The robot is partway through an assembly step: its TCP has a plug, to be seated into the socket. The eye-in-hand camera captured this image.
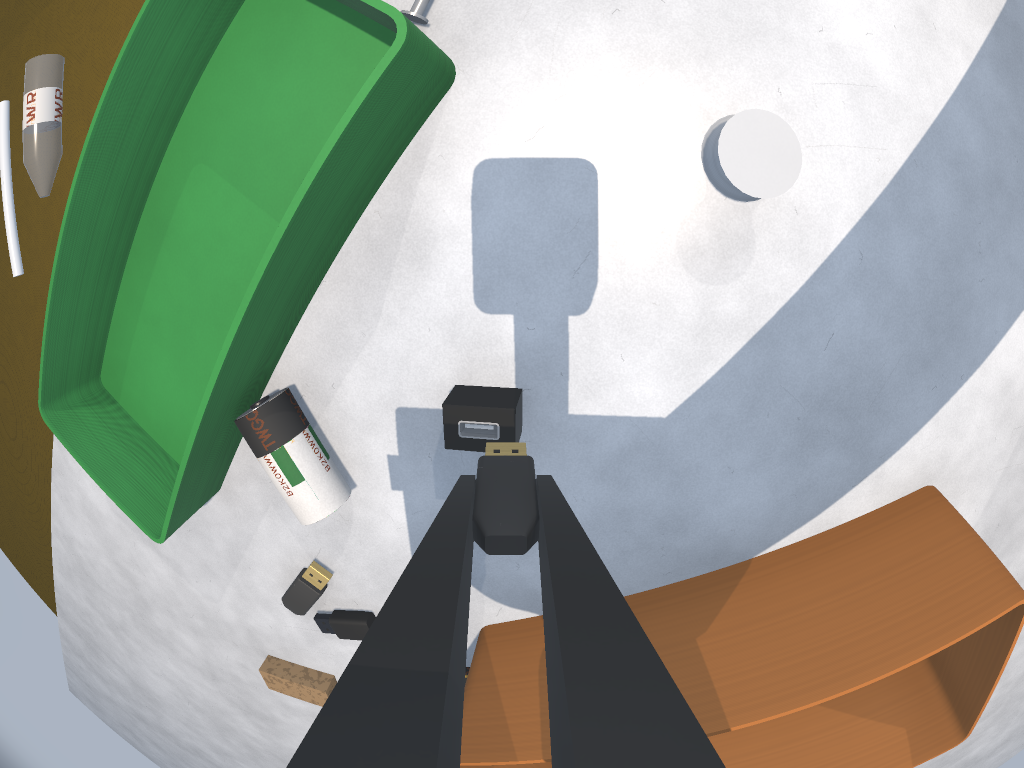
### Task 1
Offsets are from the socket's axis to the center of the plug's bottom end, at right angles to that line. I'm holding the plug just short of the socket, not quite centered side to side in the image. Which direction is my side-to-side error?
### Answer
Rightward.
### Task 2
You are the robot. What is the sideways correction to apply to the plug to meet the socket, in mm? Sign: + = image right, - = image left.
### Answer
-10.0 mm
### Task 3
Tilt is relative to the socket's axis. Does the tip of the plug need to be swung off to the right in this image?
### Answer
Yes.
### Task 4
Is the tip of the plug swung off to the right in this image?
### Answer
No.
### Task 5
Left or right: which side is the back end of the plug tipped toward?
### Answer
Right
